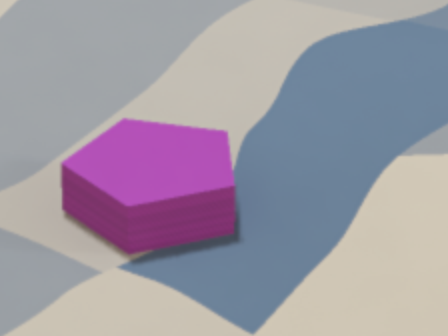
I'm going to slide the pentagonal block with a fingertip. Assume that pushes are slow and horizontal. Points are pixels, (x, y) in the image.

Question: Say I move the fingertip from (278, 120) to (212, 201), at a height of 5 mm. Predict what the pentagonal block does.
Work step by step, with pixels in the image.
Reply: In the image, it goes mostly down.
The center of mass is at (155, 183). Projected to the push's height, it's at (155, 189).
The push's line passes right of the center of mass.
Pushing down, right of the center of mass, turns it clockwise.
Answer: It slides, and turns clockwise by about 40° (seen from above).
